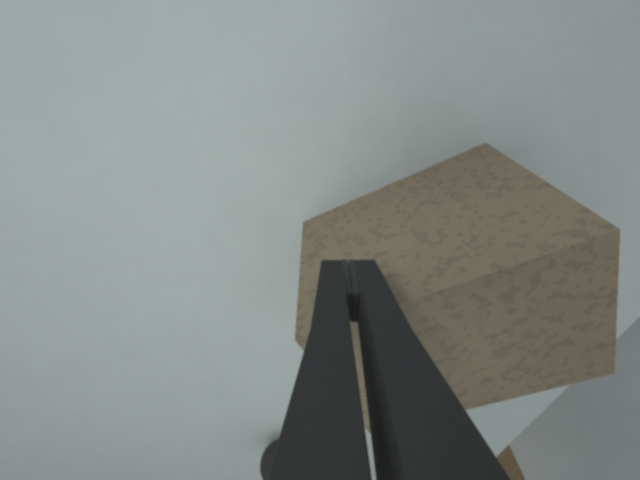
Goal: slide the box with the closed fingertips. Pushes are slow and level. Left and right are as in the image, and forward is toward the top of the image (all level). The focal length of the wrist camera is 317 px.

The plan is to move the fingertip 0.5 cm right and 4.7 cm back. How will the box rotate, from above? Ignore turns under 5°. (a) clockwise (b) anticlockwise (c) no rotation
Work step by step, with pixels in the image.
The push goes from (347, 272) to (354, 357).
In the image, it goes mostly down.
The center of mass is at (429, 283). Projected to the push's height, it's at (455, 340).
The push's line passes left of the center of mass.
Pushing down, left of the center of mass, turns it counterclockwise.
Answer: b

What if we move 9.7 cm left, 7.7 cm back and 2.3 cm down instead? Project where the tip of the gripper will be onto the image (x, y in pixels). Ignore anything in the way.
(159, 357)

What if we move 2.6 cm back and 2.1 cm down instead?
(340, 289)

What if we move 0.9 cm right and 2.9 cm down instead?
(362, 229)

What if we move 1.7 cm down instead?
(343, 245)
